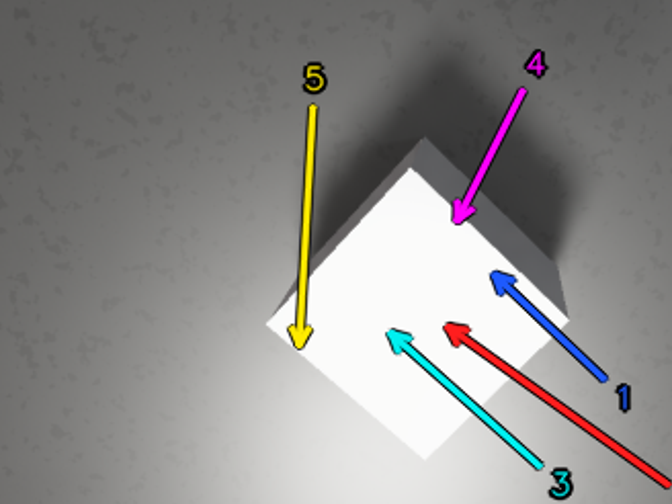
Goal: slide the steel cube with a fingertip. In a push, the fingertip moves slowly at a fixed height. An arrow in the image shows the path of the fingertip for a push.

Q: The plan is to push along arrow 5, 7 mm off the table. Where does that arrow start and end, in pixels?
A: From (312, 107) to (299, 345)

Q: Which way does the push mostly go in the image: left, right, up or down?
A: down

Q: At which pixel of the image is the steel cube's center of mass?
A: (424, 293)

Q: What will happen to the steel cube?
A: It slides, and turns counterclockwise by about 30° (seen from above).
